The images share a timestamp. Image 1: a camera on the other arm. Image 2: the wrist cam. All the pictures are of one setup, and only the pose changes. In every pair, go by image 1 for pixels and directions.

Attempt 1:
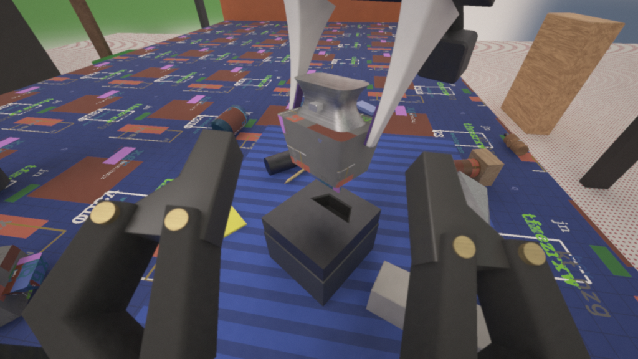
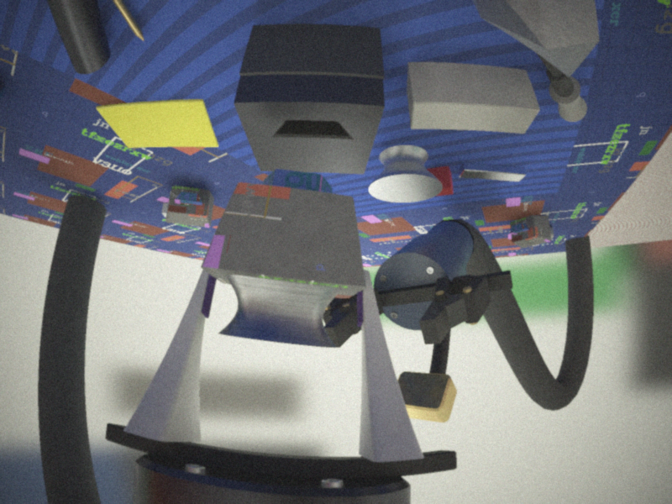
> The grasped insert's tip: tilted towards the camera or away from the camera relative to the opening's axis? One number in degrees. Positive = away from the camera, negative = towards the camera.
-6

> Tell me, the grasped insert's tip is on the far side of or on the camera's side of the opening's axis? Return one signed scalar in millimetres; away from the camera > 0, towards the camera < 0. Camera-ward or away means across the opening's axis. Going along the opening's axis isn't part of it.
+0.9
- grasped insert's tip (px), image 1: (328, 181)
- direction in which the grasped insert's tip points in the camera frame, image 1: [0.01, 0.82, 0.57]

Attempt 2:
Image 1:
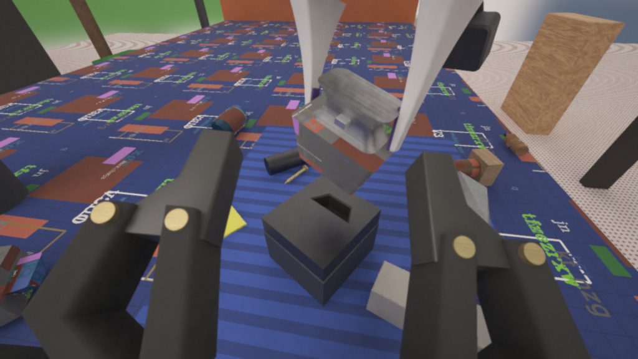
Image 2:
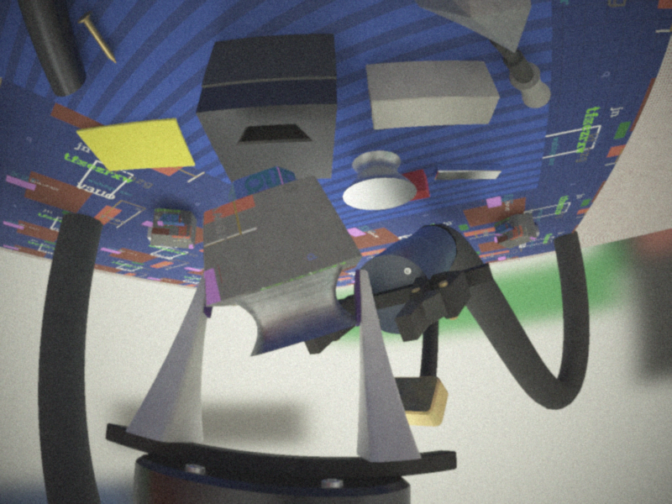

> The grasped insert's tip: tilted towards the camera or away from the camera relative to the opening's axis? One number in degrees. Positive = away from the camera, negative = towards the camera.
+14

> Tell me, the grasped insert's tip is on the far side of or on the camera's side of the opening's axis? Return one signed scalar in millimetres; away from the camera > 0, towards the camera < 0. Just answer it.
+5.5
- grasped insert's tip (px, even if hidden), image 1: (334, 174)
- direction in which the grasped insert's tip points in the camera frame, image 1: [-0.14, 0.57, 0.81]
